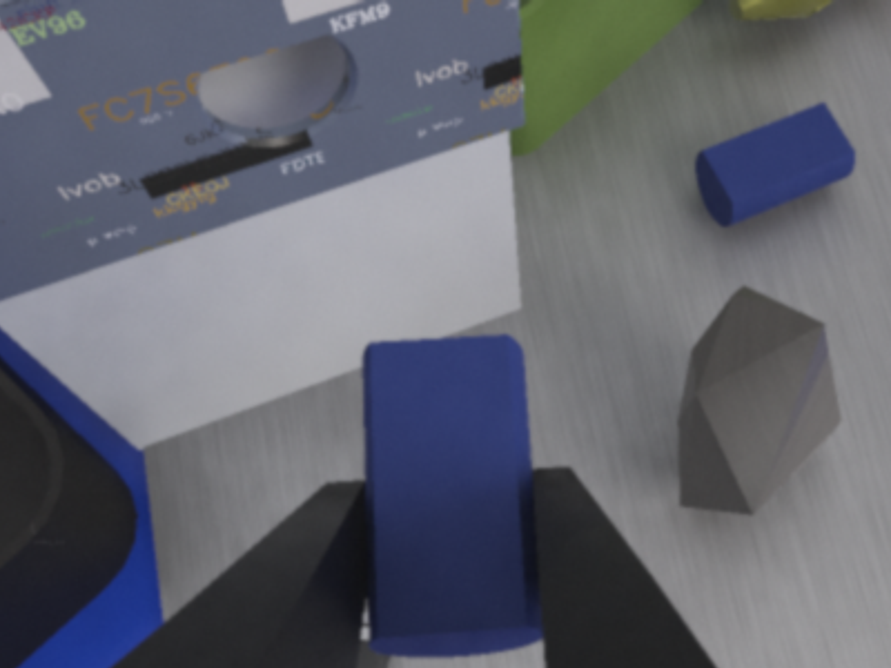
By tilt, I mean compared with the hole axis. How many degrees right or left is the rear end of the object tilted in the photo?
18.7° left.

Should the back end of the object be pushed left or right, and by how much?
Right, 18.7°

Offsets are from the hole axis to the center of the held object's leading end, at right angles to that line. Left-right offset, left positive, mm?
-6 mm

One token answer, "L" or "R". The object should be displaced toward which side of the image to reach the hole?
L

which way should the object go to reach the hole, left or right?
left

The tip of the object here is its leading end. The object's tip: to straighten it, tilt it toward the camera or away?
Toward, by 1.9°.
